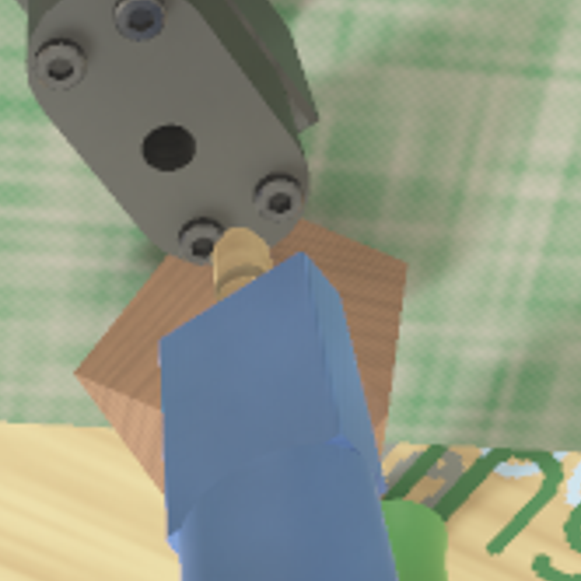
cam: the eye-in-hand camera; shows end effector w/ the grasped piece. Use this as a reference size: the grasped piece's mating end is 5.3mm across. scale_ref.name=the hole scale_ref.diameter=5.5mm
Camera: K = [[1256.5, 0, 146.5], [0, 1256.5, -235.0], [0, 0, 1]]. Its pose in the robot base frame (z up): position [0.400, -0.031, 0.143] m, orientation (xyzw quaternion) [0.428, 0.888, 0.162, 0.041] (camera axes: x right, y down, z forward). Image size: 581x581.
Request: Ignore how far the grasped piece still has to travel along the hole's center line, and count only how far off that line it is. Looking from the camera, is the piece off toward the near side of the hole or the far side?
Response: Far side
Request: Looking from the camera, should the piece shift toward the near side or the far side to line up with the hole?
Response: Near side
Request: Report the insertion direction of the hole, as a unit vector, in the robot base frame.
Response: [0.00, 0.00, -1.00]
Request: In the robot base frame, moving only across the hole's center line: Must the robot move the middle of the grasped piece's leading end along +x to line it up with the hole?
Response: yes
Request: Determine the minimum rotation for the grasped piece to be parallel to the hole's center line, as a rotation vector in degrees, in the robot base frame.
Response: [-4, 1, 0]
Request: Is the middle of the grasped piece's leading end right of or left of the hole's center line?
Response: right
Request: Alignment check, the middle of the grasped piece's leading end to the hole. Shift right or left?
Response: left
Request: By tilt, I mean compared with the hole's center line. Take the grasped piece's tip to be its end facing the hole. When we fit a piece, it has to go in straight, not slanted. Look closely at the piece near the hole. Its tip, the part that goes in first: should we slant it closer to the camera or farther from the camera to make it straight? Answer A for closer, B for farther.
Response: A
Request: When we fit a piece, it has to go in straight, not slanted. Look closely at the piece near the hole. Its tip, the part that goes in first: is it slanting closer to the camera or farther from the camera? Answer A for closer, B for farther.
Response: B
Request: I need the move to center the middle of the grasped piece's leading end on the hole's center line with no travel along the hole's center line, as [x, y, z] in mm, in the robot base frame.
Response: [0.8, -6.9, 0.0]
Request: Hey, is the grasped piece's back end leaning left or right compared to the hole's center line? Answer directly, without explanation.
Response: left
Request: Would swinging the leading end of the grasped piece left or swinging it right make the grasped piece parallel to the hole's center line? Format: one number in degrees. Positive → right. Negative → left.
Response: -2
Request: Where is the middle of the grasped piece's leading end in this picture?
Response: (238, 240)
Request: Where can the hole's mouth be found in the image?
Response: (168, 148)
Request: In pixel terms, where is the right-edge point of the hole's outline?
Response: (196, 143)
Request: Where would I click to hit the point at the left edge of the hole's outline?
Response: (141, 152)
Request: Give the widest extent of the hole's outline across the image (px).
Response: 55
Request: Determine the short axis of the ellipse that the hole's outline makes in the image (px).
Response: 46
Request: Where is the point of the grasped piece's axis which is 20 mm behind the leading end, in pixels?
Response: (260, 399)
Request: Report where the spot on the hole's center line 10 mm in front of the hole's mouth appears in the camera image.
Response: (177, 213)
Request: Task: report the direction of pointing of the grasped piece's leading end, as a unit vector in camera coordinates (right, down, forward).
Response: [-0.02, -0.27, 0.96]
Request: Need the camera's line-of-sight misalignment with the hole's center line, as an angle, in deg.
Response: 36
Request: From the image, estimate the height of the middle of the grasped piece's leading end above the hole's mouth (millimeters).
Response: 10
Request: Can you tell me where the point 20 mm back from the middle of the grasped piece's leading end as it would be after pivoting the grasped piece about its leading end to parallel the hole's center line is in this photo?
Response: (272, 411)
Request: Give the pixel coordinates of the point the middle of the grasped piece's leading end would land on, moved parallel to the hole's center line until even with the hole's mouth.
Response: (225, 177)
